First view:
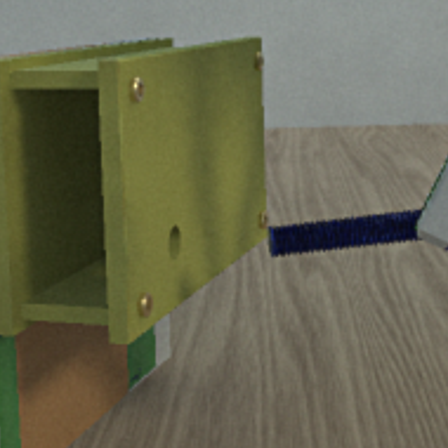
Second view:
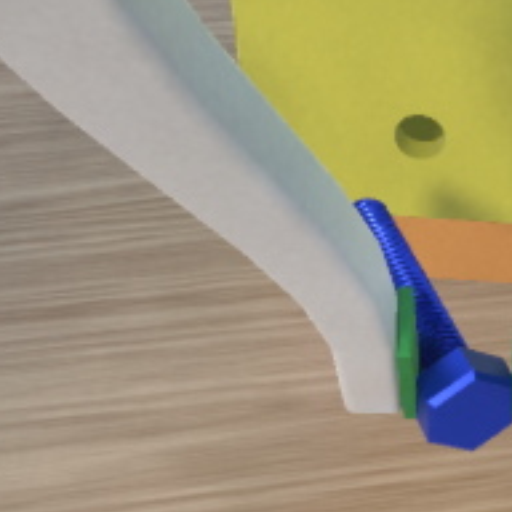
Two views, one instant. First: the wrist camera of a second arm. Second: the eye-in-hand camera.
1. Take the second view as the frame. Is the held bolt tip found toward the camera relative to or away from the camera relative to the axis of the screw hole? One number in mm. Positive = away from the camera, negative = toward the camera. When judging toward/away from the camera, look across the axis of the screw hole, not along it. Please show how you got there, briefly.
The second view: leading end at (364, 218), screw hole at (419, 137)
The first view: leading end at (269, 242), screw hole at (174, 242)
Let g be the gap along the axis, d the offset away from the second view's camera, and s the offset to the right in the second view
s ≈ -4.5 mm
In the second view it looks 10.3 mm out along the axis: 0.56 g + 0.83 d + 0.02 s = 10.3
In the first view it looks 17.0 mm out along the axis: 0.93 g + 0.01 d + 0.36 s = 17.0
Solving: g = 20.0 mm, d = -1.0 mm
Final answer: -1.0
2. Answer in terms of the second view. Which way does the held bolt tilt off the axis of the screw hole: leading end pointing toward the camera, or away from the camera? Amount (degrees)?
Away, 9°
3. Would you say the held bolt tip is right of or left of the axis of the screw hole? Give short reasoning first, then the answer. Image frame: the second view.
Leading end at (364, 218), screw hole at (419, 137)
Gap along the axis ≈ 20.0 mm
Pushed straight in, it lands at (386, 122)
Its miss has a component of 36.1 px left
Scale that way ≈ 7.99 px/mm
Offset = 36.1 / 7.99 = 4.5 mm
Final answer: Left
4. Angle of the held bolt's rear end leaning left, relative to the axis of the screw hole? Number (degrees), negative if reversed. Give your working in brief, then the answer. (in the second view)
Leading end at (364, 218)
30 mm back along its center line: (451, 375)
If it were straight, that would be at (322, 398)
The difference has a component of 120.8 px right
At about 9.83 px/mm, that's 120.8 / 9.83 = 12.3 mm
Its rear end leans asin(12.3 / 30) = 24° that way, so its leading end points left
Final answer: -24
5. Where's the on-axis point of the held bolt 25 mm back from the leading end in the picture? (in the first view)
(404, 226)
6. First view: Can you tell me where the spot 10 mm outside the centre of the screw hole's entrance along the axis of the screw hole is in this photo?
(225, 245)
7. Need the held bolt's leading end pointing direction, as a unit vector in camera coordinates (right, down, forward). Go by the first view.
[-0.99, 0.10, -0.13]
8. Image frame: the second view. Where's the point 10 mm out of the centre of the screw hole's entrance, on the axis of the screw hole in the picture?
(410, 184)
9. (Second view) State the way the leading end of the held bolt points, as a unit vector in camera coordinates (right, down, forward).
[-0.35, -0.67, 0.65]
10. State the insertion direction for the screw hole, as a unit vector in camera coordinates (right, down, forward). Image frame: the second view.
[0.09, -0.75, 0.66]
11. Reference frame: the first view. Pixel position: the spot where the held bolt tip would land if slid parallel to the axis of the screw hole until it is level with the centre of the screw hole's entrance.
(166, 237)
